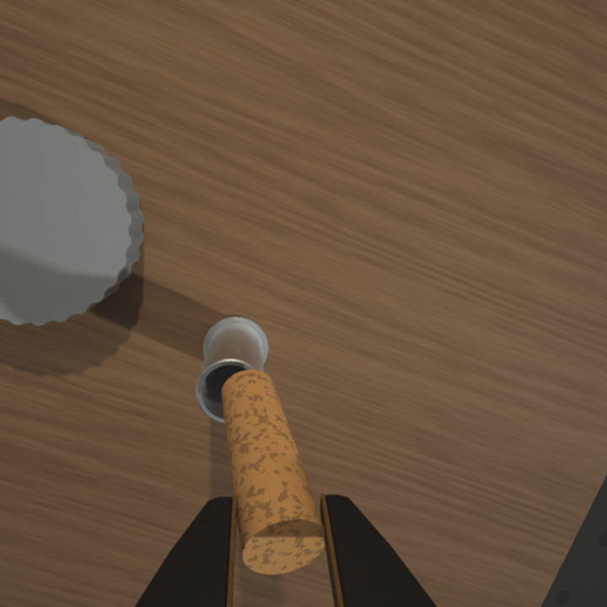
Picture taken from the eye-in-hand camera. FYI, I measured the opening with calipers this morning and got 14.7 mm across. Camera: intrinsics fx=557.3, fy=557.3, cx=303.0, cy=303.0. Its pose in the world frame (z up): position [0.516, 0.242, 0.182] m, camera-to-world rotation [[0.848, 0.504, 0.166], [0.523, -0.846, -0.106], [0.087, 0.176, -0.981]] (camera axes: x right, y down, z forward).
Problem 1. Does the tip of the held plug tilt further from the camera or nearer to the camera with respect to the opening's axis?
Nearer

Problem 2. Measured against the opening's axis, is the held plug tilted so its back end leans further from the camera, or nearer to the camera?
Further

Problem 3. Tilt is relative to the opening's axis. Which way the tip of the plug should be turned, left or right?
It should be turned to the right.

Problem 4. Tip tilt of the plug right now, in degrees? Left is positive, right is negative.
+11.1°

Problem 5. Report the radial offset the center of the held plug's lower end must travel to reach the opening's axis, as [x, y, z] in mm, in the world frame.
[-2.1, -5.3, 0.0]

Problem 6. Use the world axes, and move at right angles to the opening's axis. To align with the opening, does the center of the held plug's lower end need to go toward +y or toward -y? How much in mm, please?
-y, 5.3 mm

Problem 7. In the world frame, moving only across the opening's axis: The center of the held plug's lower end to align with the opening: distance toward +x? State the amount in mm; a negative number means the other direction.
-2.1

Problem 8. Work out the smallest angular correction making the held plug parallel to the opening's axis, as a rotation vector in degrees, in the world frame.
[-14, -19, 0]

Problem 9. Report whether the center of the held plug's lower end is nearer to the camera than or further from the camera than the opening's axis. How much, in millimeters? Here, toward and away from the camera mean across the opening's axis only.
Nearer, 3.9 mm

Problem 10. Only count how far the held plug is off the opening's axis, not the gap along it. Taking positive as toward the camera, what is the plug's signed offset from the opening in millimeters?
+3.9 mm
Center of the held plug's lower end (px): (247, 390)
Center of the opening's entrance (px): (230, 392)
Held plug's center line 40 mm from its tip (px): (282, 535)
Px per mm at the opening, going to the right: 4.0
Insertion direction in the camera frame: [-0.09, -0.18, 0.98]

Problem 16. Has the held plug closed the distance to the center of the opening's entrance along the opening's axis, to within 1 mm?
No
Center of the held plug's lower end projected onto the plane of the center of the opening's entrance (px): (248, 379)
